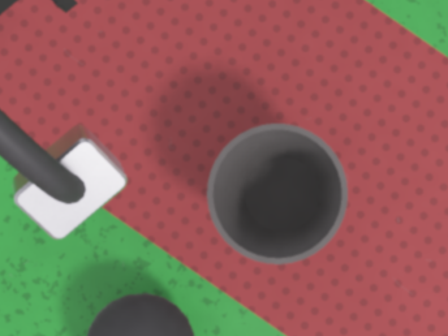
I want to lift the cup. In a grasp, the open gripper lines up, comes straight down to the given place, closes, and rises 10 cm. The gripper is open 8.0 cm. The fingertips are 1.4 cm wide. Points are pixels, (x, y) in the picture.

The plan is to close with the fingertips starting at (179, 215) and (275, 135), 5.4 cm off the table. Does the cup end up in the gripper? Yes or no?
No
